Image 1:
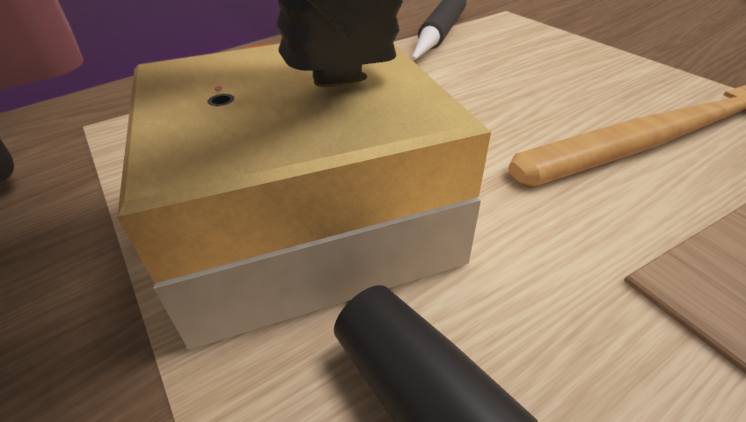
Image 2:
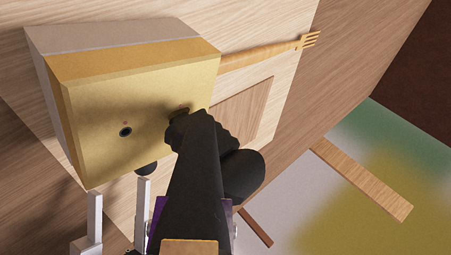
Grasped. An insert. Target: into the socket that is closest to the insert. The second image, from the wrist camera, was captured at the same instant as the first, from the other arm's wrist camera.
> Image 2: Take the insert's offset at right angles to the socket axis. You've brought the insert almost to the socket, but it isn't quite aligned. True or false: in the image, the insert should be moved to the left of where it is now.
False
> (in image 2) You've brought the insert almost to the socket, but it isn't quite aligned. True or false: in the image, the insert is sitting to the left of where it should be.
True
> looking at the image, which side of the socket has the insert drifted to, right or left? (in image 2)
left
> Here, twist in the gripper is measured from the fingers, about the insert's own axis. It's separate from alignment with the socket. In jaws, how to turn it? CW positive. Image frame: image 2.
-4°
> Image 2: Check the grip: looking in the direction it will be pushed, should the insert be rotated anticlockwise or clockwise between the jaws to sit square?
It should be rotated anticlockwise between the jaws.
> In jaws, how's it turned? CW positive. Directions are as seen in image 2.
+4°
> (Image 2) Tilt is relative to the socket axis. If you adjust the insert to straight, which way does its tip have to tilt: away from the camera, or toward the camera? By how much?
Away from the camera, 6 degrees
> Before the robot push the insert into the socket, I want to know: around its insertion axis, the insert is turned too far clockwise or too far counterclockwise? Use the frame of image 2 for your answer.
Too far counterclockwise
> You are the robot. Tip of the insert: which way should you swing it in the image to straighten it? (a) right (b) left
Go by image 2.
a
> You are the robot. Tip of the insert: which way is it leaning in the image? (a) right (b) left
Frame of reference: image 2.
b
